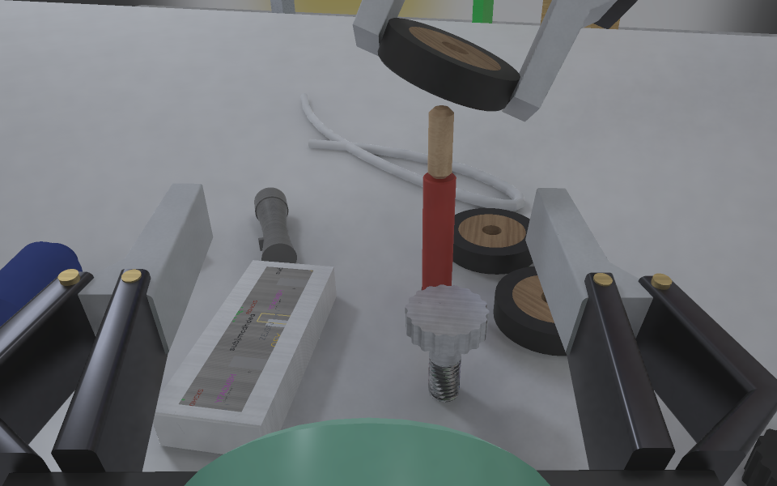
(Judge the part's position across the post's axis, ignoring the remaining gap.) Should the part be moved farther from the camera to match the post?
Yes
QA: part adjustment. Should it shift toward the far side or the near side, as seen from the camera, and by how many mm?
Far side, 3.4 mm
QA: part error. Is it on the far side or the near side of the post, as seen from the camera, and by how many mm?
Near side, 3.4 mm
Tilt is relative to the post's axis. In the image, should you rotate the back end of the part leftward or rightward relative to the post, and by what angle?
Leftward, 22°
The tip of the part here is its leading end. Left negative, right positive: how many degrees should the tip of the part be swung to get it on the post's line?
22°
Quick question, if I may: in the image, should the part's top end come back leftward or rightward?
It should come back 22° leftward.
